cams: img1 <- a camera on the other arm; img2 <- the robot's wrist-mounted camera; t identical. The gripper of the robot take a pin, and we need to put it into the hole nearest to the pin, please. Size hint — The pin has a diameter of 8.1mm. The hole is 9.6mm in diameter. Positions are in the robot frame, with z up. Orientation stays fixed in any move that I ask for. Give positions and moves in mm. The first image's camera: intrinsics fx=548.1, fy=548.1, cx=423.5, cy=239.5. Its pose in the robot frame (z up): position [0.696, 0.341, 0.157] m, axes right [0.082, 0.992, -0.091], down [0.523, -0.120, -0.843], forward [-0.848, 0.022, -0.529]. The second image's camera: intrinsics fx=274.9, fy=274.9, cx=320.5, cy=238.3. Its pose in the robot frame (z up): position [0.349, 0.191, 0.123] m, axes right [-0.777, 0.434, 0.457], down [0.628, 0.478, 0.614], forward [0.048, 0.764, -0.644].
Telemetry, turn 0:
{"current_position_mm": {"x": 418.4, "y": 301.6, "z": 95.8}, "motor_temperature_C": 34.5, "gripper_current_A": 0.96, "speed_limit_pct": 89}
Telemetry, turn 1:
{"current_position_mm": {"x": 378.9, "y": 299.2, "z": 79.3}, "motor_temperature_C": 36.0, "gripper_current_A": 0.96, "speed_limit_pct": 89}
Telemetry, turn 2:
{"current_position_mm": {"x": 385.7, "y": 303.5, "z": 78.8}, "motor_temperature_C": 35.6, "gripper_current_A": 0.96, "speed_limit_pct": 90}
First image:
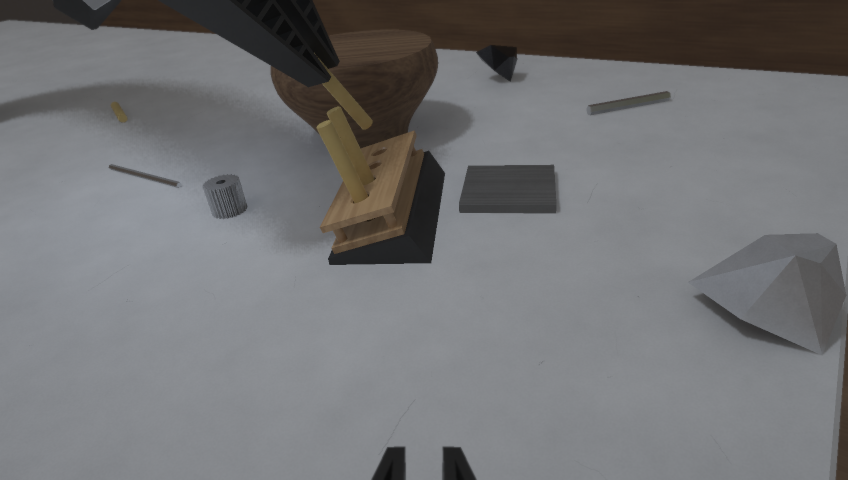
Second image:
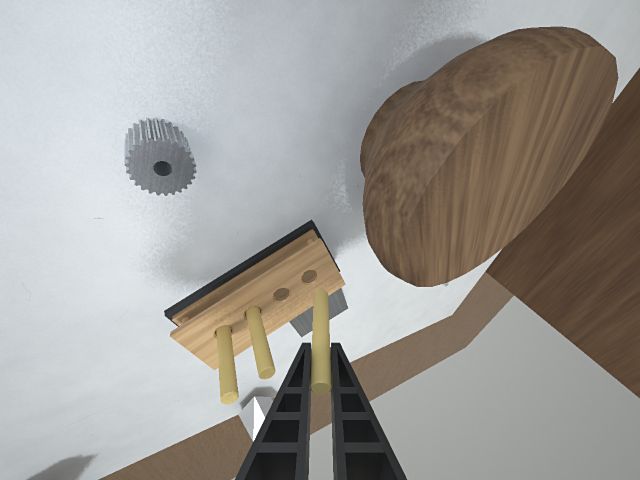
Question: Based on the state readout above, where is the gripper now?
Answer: {"x": 385.7, "y": 303.5, "z": 78.8}
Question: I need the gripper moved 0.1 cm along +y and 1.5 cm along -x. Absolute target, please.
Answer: {"x": 370.7, "y": 304.5, "z": 78.8}
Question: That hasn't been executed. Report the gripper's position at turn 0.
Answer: {"x": 418.4, "y": 301.6, "z": 95.8}
